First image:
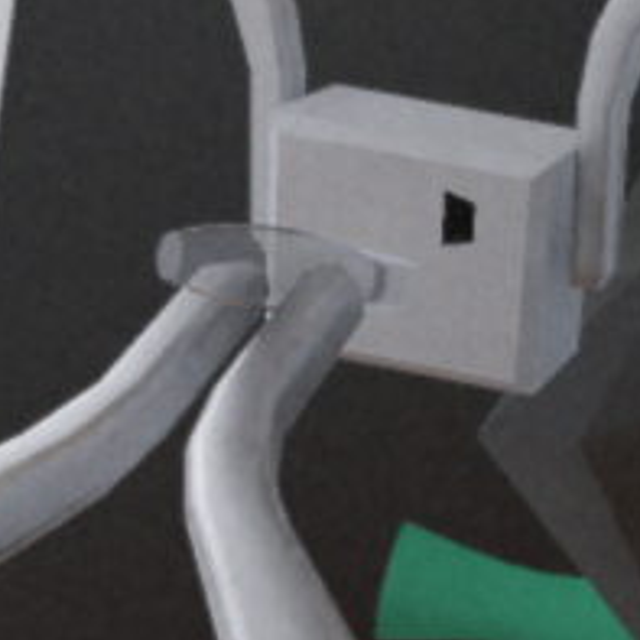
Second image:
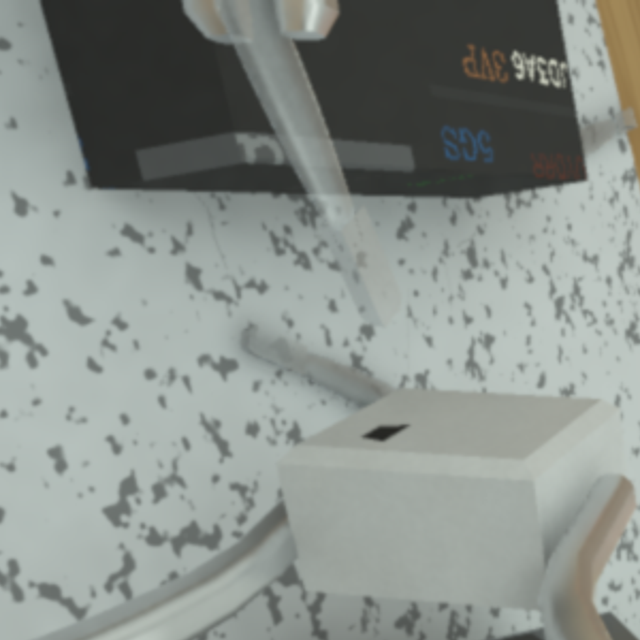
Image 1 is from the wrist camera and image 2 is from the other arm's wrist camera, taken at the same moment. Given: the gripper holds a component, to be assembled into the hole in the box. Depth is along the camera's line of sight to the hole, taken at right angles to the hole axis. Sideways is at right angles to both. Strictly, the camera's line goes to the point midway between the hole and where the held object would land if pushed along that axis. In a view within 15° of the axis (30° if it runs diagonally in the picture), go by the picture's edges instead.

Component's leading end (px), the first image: (407, 285)
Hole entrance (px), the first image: (458, 220)
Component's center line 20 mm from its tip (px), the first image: (327, 275)
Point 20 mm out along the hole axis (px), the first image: (371, 276)
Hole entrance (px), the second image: (383, 432)
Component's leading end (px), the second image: (384, 318)
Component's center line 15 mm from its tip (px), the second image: (324, 180)
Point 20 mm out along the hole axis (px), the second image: (347, 237)
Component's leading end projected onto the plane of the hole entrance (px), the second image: (402, 422)
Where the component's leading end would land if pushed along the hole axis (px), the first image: (453, 253)

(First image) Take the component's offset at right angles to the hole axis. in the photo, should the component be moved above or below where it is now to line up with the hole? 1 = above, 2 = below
1

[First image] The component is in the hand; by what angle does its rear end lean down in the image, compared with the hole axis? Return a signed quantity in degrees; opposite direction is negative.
-18

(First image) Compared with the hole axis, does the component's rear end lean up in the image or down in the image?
Up

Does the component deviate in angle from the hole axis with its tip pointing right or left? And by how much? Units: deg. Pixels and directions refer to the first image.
5 deg left

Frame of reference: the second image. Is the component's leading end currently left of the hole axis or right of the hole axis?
Right
